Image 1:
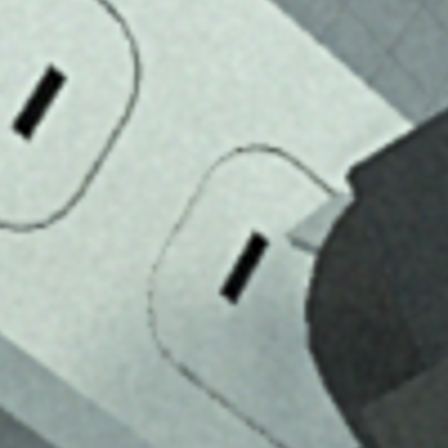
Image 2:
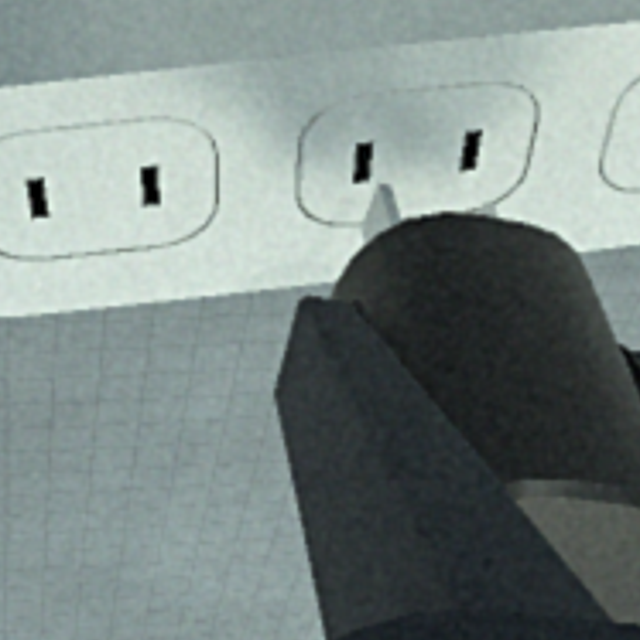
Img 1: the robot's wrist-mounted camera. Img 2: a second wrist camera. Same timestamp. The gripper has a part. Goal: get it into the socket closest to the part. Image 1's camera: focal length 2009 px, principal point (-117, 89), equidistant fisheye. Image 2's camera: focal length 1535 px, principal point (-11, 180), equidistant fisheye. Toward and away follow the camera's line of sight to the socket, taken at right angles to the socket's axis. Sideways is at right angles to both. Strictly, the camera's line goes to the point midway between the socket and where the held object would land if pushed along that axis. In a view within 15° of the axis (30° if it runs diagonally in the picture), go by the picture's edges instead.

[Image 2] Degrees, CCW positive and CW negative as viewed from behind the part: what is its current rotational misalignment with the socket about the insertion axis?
-17.4°
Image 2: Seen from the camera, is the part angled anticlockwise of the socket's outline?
No
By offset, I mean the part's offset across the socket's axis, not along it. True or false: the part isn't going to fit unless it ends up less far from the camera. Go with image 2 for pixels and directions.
True
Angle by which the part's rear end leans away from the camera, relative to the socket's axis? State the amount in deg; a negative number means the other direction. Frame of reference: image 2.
-15.0
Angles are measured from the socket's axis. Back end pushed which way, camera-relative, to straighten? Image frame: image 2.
Away from the camera.
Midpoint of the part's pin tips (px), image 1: (348, 275)
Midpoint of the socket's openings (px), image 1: (294, 307)
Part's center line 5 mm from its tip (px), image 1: (376, 286)
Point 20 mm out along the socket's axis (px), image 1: (432, 298)
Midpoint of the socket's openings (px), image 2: (417, 157)
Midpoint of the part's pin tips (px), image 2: (427, 214)
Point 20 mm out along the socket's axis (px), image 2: (458, 296)
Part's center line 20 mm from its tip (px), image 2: (463, 327)
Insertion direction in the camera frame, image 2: [-0.04, -0.75, 0.67]
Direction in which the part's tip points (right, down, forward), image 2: [0.04, -0.56, 0.83]
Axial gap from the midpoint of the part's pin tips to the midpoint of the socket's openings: 0.006 m
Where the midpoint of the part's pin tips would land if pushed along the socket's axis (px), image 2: (415, 174)
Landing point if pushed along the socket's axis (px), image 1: (309, 278)
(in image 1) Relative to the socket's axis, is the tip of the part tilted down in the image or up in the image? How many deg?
13.5 degrees up
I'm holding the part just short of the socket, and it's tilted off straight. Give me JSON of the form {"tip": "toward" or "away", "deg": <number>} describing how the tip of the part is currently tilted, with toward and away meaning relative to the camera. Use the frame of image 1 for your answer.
{"tip": "away", "deg": 6.8}
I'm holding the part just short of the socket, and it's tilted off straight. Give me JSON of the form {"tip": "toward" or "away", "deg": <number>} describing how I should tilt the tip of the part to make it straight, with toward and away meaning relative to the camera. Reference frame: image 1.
{"tip": "toward", "deg": 6.8}
